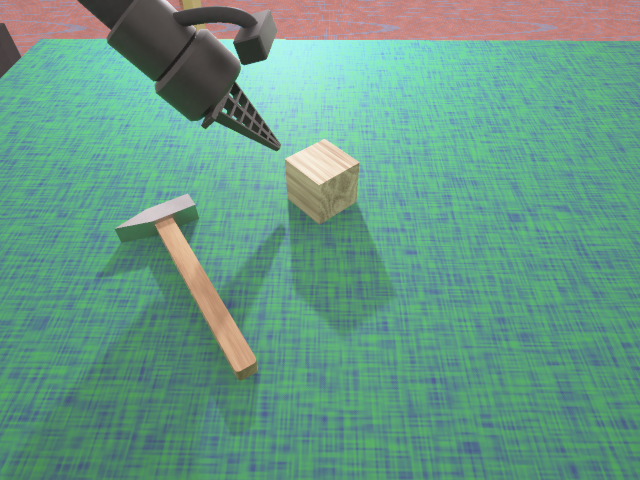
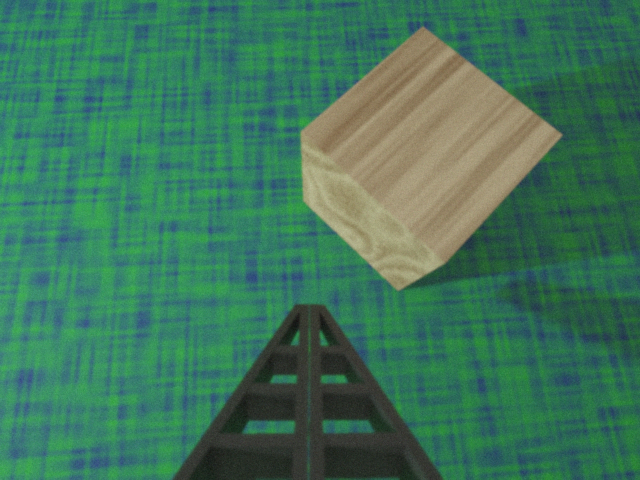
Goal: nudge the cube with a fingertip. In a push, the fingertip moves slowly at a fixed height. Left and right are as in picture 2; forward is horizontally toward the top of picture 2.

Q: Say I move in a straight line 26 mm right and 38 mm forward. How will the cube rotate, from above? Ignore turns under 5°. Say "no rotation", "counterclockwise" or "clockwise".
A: no rotation
